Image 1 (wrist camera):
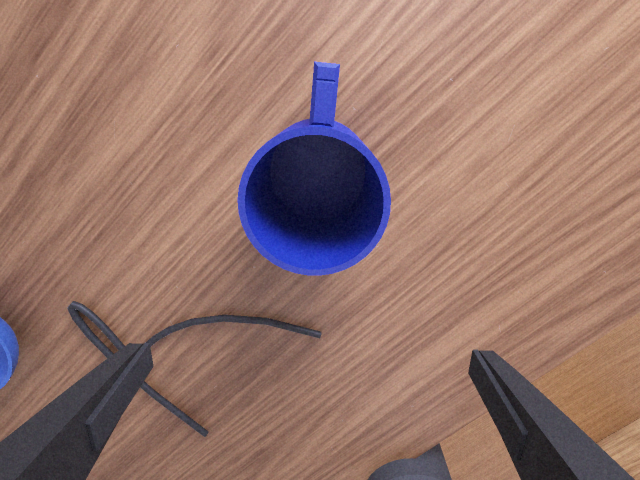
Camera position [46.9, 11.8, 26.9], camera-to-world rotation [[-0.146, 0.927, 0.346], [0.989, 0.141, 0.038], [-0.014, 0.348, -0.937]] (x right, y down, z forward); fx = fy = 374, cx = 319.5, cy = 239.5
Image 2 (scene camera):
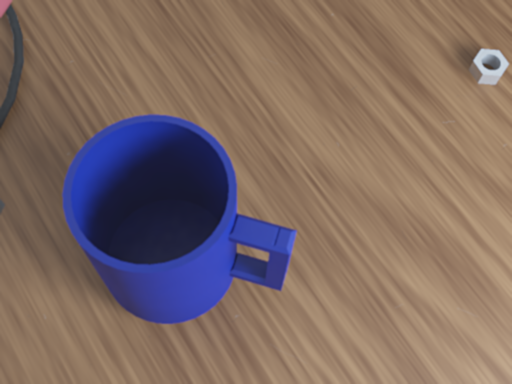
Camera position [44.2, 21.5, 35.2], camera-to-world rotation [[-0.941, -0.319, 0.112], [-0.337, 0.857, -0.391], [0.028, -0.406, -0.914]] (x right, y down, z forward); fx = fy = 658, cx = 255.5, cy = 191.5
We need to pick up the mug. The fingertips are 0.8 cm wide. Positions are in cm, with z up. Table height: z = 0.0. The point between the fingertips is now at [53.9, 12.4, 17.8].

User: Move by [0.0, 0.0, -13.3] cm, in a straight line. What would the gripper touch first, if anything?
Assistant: Nothing

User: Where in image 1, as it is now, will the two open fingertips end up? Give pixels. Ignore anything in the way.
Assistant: [244, 219] and [392, 222]

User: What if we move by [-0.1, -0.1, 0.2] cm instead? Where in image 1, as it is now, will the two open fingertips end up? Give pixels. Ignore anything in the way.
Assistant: [145, 353] and [468, 360]

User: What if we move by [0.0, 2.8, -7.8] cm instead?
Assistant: [278, 260] and [467, 264]

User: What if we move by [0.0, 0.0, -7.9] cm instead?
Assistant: [221, 252] and [411, 256]

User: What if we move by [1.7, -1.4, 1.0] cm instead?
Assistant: [87, 421] and [416, 428]
